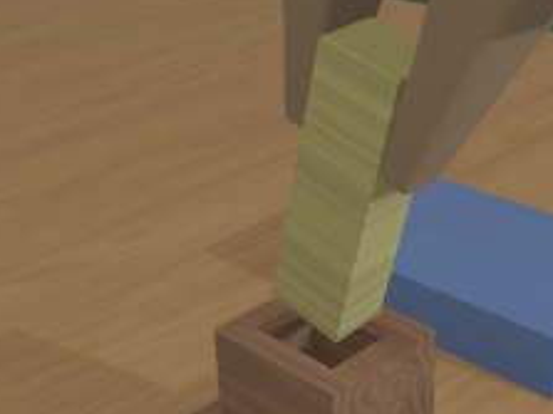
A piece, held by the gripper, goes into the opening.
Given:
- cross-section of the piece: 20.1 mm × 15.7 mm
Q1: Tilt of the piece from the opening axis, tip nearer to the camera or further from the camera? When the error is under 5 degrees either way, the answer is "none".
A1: further
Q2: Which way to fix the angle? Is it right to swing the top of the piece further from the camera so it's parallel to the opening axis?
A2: yes
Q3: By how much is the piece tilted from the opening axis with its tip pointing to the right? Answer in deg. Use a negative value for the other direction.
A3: -11
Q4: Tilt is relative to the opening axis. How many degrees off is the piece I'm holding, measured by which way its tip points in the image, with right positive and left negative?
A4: -11°
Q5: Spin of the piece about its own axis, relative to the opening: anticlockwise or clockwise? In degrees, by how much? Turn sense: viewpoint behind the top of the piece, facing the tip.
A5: 3 degrees anticlockwise
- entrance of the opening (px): [323, 329]
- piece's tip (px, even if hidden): [325, 304]
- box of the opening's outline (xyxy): [266, 300, 381, 362]
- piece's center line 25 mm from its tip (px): [344, 221]
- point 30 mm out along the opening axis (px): [320, 214]
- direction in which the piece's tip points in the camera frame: [-0.15, 0.79, 0.60]
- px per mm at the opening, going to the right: 4.3
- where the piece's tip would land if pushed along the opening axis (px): [326, 325]
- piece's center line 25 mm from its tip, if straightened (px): [322, 207]
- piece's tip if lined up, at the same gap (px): [323, 308]
